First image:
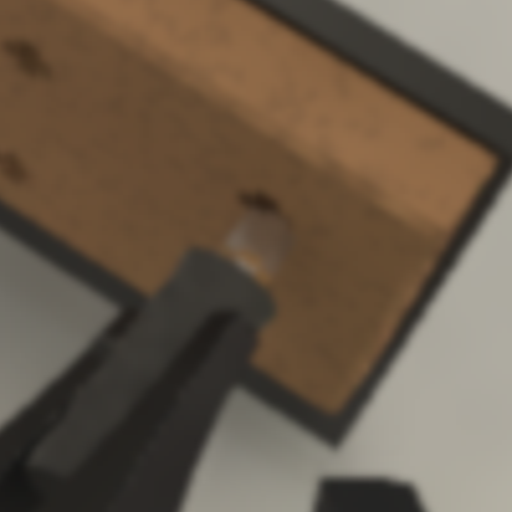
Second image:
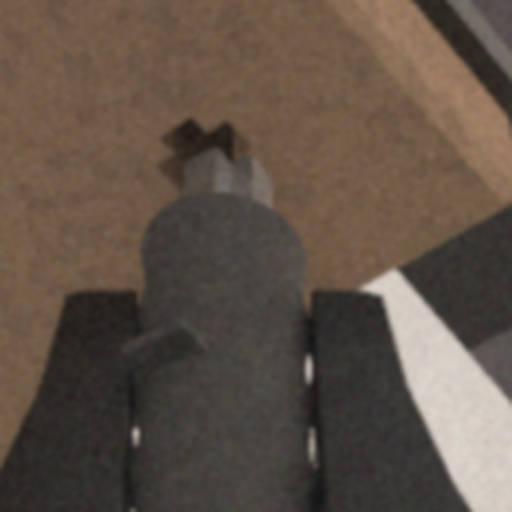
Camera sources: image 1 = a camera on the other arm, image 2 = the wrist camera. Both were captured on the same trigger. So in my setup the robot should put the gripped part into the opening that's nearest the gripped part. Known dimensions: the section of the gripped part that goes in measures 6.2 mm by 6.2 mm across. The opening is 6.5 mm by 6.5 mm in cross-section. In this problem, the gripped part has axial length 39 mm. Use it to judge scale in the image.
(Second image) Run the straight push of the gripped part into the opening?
Not yet. Roll the gripped part 7° counterclockwise, as seen from its rear end. Move the gripped part 1.4 mm left and 1.2 mm closer to the camera. Then guide it straight in.
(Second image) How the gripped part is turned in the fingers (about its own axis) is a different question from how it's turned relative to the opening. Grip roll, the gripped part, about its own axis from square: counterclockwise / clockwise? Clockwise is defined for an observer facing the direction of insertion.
counterclockwise
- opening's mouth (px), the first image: (263, 210)
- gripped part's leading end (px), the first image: (272, 226)
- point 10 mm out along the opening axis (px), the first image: (212, 278)
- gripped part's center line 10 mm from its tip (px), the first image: (221, 295)
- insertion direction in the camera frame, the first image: [0.59, -0.78, 0.21]
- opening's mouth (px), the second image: (203, 157)
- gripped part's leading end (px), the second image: (223, 182)
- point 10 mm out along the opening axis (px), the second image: (202, 249)
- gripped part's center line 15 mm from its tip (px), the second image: (224, 328)
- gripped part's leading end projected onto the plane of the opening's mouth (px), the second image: (223, 171)
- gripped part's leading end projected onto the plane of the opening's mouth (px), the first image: (278, 218)
